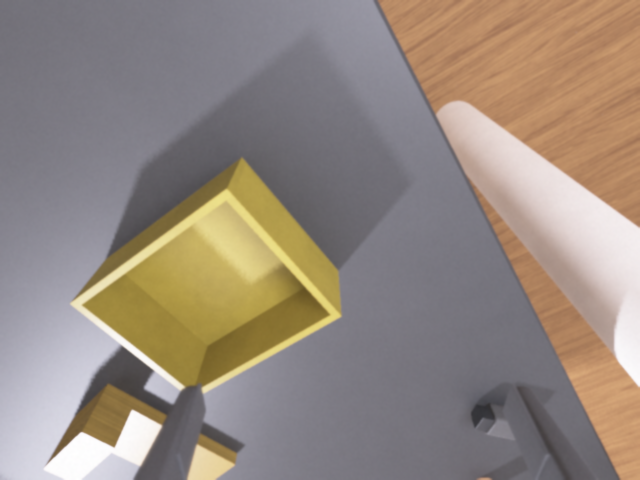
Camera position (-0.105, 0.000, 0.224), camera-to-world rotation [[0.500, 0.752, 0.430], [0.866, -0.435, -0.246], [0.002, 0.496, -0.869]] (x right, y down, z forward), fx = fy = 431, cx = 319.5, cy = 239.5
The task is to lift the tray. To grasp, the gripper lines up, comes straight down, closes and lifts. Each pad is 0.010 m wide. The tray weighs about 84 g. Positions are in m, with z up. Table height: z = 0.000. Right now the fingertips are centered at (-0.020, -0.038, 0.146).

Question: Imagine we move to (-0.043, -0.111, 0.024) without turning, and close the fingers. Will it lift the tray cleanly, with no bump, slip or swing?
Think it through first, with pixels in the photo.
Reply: Open fingertips: (119, 231) and (271, 231)
Their height above the table: 0.024 m
Way in: a finger hits the tray at (268, 241).
Answer: No.

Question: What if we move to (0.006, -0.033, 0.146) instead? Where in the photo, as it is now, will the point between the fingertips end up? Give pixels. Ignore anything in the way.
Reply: (411, 444)
